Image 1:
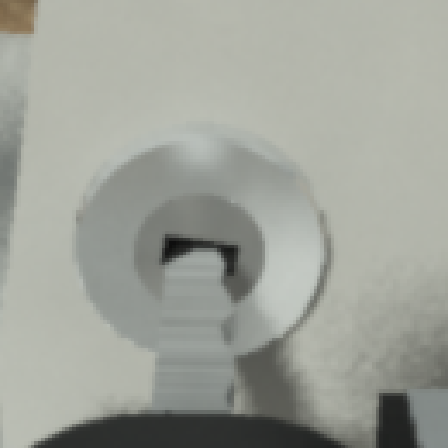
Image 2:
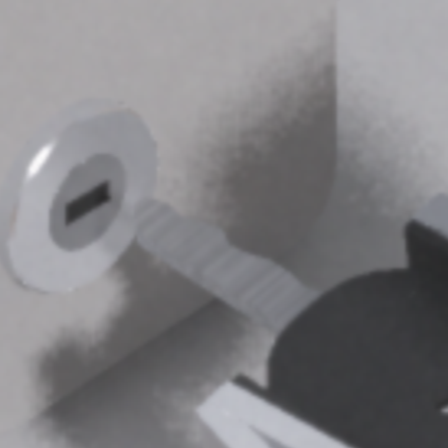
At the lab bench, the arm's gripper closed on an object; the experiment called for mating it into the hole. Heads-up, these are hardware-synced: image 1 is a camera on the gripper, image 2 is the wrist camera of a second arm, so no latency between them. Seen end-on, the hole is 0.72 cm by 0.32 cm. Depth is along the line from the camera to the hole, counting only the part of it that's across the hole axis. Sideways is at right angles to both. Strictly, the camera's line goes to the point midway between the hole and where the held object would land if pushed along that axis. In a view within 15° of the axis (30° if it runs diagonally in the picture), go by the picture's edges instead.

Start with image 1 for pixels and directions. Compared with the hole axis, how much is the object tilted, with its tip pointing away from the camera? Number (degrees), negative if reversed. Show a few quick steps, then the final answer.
Tip at (205, 263)
20 mm back along its center line: (198, 377)
If it were straight, that would be at (204, 378)
The difference has a component of 1.6 px towards the camera
At about 11.13 px/mm, that's 1.6 / 11.13 = 0.1 mm
Its back end leans asin(0.1 / 20) = 0° that way
Answer: 0

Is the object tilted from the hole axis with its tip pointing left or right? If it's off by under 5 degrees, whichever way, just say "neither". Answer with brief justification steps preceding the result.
Tip at (205, 263)
20 mm back along its center line: (198, 377)
If it were straight, that would be at (204, 378)
The difference has a component of 6.0 px left
At about 12.94 px/mm, that's 6.0 / 12.94 = 0.5 mm
Its back end leans asin(0.5 / 20) = 1° that way, so its tip points right
Answer: neither

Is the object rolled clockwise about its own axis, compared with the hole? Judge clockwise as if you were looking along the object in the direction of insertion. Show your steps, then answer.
Across its tip, its midline runs from (194, 263) to (216, 263)
Matched to the hole, that would run from (194, 261) to (216, 265)
So it's rolled about 9° counterclockwise
Answer: no

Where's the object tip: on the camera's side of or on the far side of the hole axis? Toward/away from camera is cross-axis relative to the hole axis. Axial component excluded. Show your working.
Image 1: tip at (205, 263), hole at (199, 255)
Image 2: tip at (140, 209), hole at (87, 202)
Let g be the gap along the axis, d the offset away from image 1's camera, and s the offset to the right in image 1
s ≈ 0.5 mm
In image 1 it looks 0.7 mm out along the axis: 0.44 g + 0.9 d = 0.7
In image 2 it looks 5.8 mm out along the axis: 0.79 g + 0.52 d + 0.33 s = 5.8
Solving: g = 9.8 mm, d = -4.0 mm
Answer: camera's side

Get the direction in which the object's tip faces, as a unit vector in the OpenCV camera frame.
[0.03, -0.50, 0.86]

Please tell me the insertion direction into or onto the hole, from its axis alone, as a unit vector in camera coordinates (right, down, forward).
[0.00, -0.51, 0.86]

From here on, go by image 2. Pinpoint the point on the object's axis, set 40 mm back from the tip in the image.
(388, 369)

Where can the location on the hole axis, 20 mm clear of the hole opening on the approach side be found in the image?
(203, 274)

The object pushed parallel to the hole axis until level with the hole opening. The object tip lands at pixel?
(86, 175)

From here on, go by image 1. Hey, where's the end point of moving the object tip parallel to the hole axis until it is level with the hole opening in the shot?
(205, 218)

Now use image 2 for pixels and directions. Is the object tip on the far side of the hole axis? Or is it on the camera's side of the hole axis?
camera's side
